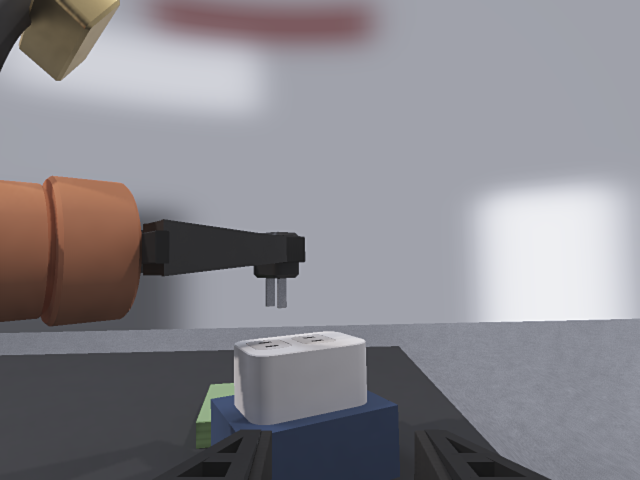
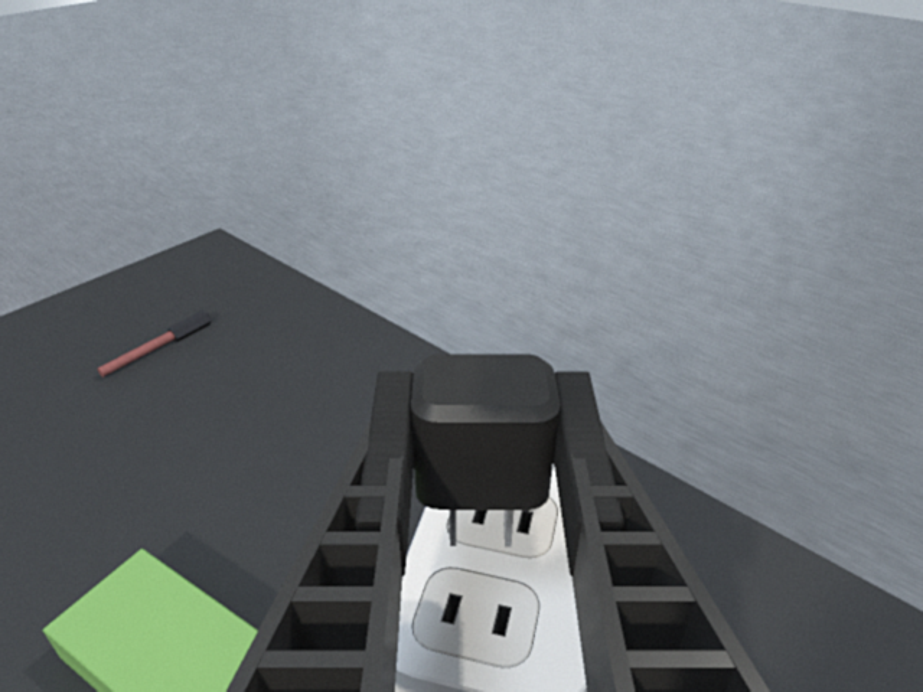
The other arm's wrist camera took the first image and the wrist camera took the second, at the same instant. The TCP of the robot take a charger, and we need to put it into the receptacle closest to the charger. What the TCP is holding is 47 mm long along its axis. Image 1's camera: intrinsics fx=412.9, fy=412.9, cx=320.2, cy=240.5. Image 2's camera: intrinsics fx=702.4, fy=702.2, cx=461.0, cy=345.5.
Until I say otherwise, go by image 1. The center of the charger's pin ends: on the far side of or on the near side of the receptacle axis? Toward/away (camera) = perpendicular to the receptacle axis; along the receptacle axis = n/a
Far side

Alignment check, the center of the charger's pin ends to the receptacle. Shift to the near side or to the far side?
Near side

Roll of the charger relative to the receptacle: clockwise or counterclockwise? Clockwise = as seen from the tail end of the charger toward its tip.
Counterclockwise

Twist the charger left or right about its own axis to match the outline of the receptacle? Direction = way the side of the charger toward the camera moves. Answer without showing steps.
Left
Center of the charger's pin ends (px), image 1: (276,307)
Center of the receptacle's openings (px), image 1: (268,344)
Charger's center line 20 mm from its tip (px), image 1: (276,275)
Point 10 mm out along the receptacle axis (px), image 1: (268,328)
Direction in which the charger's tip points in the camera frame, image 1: [0.01, 1.00, -0.06]
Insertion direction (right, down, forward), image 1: [0.02, 1.00, -0.05]
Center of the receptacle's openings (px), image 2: (476,614)
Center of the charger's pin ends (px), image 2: (480,536)
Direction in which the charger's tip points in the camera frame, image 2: [0.00, 0.81, 0.59]
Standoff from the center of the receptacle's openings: 22.6 mm
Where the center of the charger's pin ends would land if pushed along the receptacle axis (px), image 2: (478,593)
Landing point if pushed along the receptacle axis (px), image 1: (276,343)

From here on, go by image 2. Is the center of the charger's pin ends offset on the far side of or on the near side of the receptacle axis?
Far side
